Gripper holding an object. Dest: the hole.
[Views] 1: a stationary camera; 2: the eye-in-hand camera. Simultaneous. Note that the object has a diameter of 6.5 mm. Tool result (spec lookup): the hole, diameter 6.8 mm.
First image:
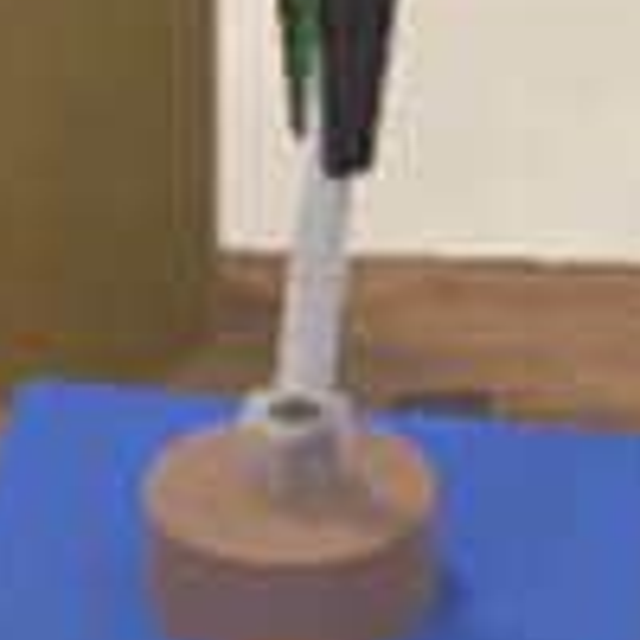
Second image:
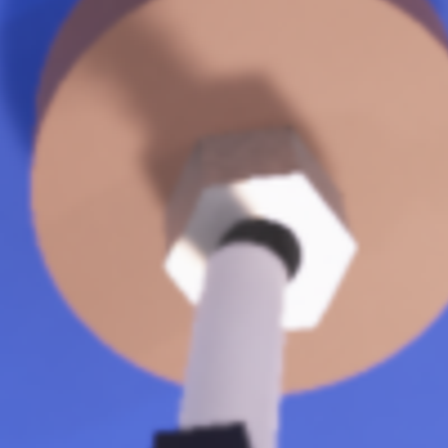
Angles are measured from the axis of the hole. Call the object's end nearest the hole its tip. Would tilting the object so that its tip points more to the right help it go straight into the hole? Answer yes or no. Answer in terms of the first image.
yes

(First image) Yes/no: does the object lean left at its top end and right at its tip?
no

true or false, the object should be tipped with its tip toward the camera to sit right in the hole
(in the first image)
false

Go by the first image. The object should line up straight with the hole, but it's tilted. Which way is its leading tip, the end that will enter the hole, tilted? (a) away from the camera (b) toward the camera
b

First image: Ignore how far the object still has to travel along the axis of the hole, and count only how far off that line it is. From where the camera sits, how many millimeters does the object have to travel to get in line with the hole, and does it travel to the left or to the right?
1.4 mm, to the left

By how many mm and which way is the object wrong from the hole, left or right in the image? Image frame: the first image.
1.4 mm right

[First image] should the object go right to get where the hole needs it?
no
